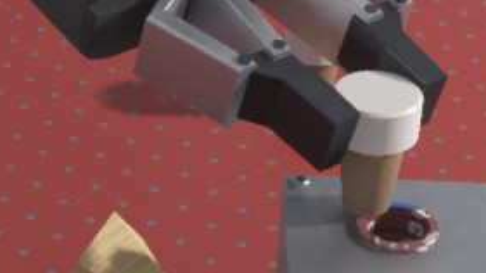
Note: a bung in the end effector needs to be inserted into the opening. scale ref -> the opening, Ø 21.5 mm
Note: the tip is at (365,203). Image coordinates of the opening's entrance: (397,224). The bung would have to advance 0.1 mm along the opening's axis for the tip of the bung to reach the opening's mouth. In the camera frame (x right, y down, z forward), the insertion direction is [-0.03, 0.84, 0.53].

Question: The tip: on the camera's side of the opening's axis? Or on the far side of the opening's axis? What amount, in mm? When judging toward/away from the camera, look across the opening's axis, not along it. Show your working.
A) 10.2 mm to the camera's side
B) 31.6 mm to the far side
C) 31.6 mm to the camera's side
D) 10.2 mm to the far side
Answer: Tip at (365,203), opening at (397,224)
Gap along the axis ≈ 0.1 mm
Pushed straight in, it lands at (365,203)
Its miss has a component of 17.0 px away from the camera
Scale that way ≈ 1.66 px/mm
Offset = 17.0 / 1.66 = 10.2 mm
=> D
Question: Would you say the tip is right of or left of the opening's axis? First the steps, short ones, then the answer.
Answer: Tip at (365,203), opening at (397,224)
Gap along the axis ≈ 0.1 mm
Pushed straight in, it lands at (365,203)
Its miss has a component of 34.6 px left
Scale that way ≈ 2.99 px/mm
Offset = 34.6 / 2.99 = 11.6 mm
=> Left
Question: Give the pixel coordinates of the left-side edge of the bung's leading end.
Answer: (342,200)
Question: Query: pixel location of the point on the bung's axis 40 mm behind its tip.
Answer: (376,102)
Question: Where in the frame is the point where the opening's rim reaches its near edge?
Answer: (396,242)
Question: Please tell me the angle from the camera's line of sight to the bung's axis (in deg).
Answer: 56°
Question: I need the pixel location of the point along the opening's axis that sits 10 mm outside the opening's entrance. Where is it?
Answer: (400,199)
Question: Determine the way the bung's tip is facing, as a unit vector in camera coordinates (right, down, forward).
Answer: [-0.03, 0.84, 0.53]
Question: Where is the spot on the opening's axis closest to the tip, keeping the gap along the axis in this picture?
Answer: (397,224)
